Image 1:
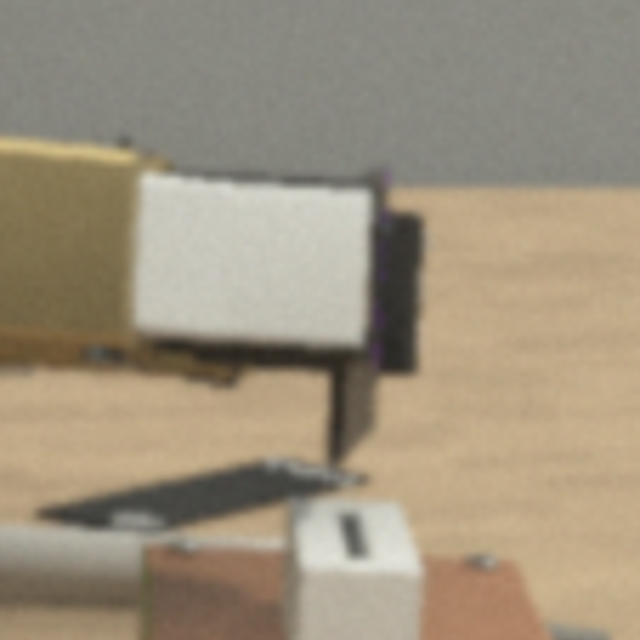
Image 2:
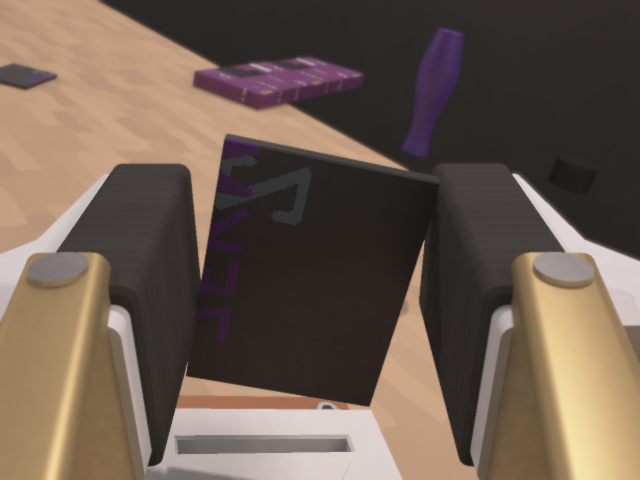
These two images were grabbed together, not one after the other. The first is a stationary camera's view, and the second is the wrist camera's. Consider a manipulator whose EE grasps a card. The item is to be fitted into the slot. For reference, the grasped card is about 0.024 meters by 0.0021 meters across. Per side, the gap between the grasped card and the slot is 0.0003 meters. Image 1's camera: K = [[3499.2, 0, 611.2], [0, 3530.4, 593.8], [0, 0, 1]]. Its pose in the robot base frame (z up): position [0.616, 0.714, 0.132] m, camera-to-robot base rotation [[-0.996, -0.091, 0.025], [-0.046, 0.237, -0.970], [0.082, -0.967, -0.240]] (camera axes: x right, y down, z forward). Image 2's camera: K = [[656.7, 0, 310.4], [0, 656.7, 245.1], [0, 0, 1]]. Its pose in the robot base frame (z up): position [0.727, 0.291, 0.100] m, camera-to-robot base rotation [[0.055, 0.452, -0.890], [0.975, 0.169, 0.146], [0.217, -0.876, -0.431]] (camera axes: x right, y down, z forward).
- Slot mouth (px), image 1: [352, 534]
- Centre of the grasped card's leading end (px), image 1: [350, 445]
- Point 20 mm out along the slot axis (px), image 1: [363, 370]
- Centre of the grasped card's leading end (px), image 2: [278, 387]
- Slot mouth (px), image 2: [267, 443]
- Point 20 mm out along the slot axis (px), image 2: [297, 324]
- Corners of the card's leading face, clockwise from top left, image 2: [188, 367], [367, 397], [369, 408], [185, 377]
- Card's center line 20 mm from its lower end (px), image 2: [311, 254]
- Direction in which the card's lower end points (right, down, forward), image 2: [-0.21, 0.87, 0.44]
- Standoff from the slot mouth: 11 mm
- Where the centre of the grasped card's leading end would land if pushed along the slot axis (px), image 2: [263, 448]
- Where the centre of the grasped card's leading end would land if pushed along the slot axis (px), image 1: [345, 532]
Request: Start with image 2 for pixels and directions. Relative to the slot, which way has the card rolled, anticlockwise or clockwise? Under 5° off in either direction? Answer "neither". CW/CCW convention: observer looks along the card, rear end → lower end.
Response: Clockwise
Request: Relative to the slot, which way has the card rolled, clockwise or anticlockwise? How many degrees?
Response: 13° clockwise
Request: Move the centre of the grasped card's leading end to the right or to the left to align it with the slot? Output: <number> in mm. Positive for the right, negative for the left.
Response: 0
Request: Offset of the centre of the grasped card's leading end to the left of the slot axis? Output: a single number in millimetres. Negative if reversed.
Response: 0
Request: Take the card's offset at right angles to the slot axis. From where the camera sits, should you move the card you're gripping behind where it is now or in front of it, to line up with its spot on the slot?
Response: Behind
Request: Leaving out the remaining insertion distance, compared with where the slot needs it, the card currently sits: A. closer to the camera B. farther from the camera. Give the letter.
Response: A
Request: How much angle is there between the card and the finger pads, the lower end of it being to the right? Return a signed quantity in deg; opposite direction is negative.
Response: -12
